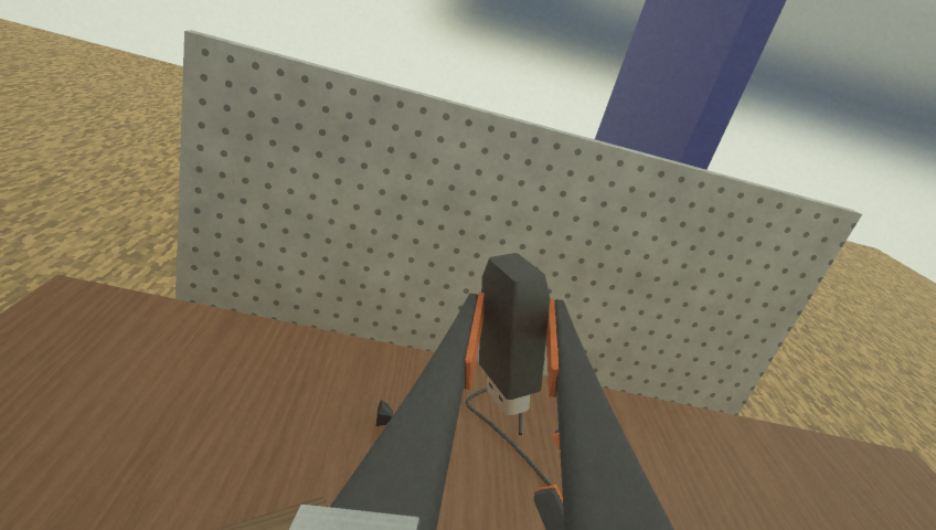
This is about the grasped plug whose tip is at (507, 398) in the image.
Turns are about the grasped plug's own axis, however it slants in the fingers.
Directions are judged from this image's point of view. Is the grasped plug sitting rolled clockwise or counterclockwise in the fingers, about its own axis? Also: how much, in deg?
counterclockwise, 31 deg
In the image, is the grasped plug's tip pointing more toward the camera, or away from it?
away
